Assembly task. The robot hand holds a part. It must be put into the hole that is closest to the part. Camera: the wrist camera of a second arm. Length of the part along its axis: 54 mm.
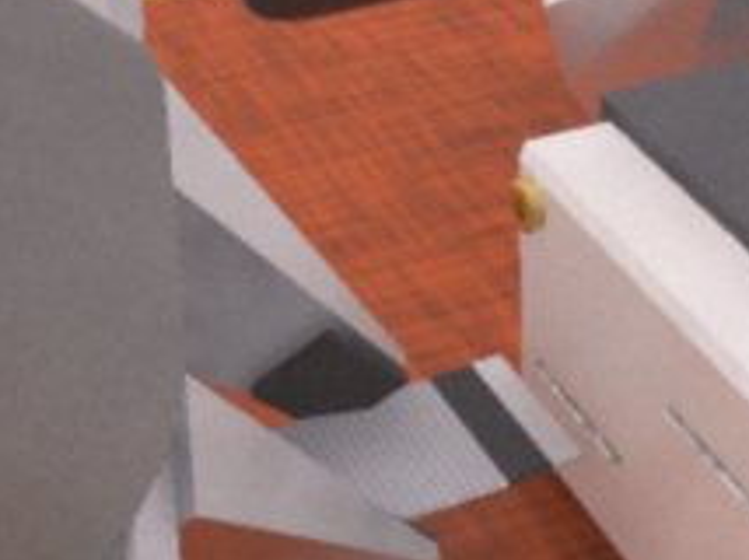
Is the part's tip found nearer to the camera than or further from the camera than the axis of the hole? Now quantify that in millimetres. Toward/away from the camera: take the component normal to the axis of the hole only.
nearer, 1.7 mm
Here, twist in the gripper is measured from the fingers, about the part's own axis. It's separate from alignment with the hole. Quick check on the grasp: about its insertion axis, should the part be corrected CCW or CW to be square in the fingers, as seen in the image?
CW
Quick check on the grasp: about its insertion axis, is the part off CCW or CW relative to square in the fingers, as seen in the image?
CCW
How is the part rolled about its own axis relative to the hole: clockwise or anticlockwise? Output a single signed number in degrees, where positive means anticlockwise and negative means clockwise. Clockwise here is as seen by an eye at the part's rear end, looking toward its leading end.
1
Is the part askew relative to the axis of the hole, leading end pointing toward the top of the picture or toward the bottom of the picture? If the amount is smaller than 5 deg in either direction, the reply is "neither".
neither
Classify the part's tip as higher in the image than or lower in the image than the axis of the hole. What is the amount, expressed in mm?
higher, 1.8 mm
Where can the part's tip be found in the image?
(540, 405)
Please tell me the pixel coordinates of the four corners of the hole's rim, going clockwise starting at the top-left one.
(535, 356), (620, 458), (620, 468), (535, 365)
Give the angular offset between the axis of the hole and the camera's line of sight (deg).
69 deg
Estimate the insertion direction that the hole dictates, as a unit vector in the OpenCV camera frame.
[0.90, -0.27, 0.34]
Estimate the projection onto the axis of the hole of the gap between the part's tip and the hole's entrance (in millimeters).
5.0 mm
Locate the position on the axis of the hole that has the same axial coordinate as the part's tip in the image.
(540, 421)
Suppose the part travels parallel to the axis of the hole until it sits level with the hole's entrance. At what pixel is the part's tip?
(576, 394)
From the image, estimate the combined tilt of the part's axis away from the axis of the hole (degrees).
2 deg
